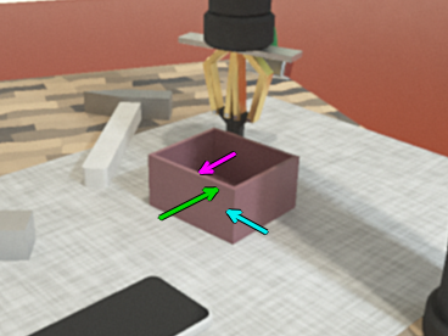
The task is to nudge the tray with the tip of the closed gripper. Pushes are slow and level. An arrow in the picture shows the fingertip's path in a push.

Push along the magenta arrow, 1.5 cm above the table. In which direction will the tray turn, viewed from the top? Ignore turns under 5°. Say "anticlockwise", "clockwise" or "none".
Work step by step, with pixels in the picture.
The push goes from (234, 154) to (201, 171).
In the picture, it goes mostly left.
The center of mass is at (222, 186). Projected to the push's height, it's at (222, 192).
The push's line passes above the center of mass.
Pushing left, above the center of mass, turns it counterclockwise.
Answer: anticlockwise
